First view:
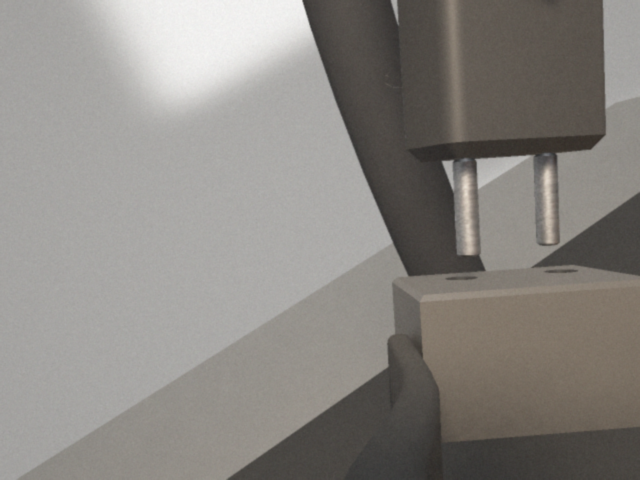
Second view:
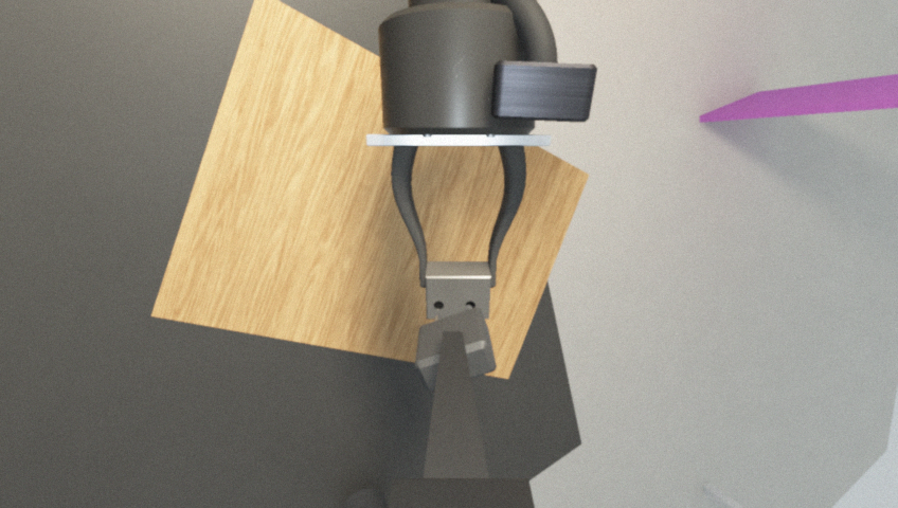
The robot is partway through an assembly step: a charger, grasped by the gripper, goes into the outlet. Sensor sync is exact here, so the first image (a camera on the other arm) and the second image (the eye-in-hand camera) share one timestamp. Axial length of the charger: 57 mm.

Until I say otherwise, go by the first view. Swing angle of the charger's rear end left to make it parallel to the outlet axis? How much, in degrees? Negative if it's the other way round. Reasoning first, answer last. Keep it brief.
Leading end at [509, 250]
30 mm back along its center line: [503, 91]
If it were straight, that would be at [501, 93]
The difference has a component of 1.9 px right
At about 5.59 px/mm, that's 1.9 / 5.59 = 0.3 mm
Its rear end leans asin(0.3 / 30) = 1° that way, so its leading end points left
Answer: +1
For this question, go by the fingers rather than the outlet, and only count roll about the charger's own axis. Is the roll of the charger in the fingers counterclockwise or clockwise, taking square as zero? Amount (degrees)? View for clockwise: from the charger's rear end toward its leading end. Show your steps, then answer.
Across its leading end, its midline runs from [459, 257] to [556, 243]
Square in the fingers, that would run from [450, 255] to [569, 245]
So it's rolled about 20° counterclockwise
Answer: 20 degrees counterclockwise
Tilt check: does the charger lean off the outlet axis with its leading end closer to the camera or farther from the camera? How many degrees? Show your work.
If it were straight, the charger would be seen about 86° from end-on
It's seen about 82° from end-on
Its rear end leans 86 - 82 = 4° closer to the camera, so its leading end points farther from the camera
Answer: 4 degrees farther
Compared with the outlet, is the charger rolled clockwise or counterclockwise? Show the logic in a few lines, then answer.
Across its leading end, its midline runs from [459, 257] to [556, 243]
Matched to the outlet, that would run from [450, 255] to [569, 245]
So it's rolled about 20° counterclockwise
Answer: Counterclockwise
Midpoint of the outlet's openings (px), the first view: [511, 274]
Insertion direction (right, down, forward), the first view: [0.07, 1.00, 0.04]
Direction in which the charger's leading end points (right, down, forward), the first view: [0.08, 0.99, 0.10]
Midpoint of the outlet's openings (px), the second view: [454, 305]
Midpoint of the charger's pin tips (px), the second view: [453, 312]
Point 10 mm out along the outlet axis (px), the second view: [454, 314]
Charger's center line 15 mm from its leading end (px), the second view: [453, 325]
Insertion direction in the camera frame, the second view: [0.00, -0.37, 0.93]
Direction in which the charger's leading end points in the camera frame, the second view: [-0.01, -0.31, 0.95]
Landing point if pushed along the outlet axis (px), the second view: [453, 309]
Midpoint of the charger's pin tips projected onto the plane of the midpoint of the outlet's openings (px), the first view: [511, 273]
